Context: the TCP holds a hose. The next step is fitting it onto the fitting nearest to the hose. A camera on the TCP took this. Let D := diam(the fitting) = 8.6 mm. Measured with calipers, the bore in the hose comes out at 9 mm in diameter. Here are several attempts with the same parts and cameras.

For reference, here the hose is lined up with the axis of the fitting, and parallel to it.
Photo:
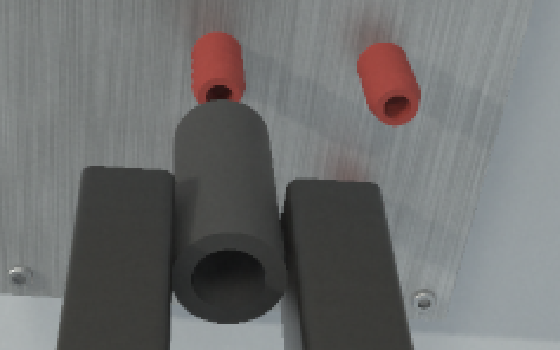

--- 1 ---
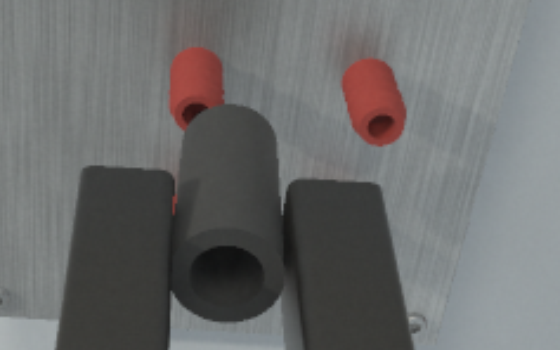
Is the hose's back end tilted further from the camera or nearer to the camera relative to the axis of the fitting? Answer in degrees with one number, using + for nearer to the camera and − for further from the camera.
2.0
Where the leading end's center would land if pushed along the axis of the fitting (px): [228, 124]

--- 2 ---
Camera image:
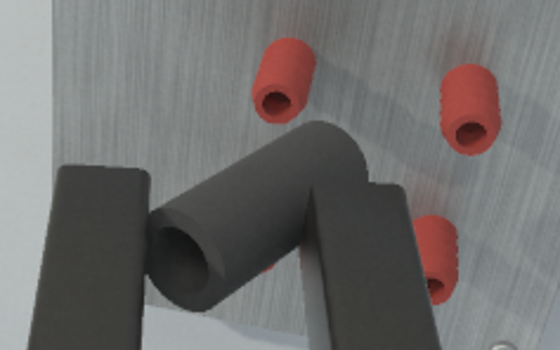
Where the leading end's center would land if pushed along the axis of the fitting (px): [331, 139]

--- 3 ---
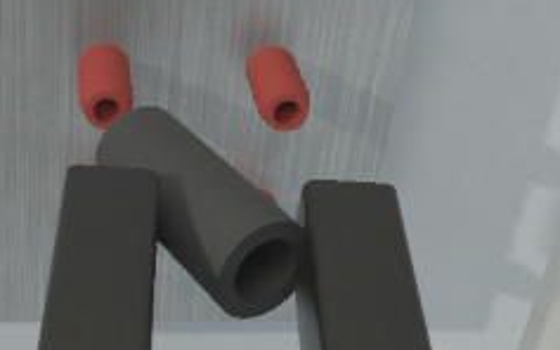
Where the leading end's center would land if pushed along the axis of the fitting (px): [133, 110]
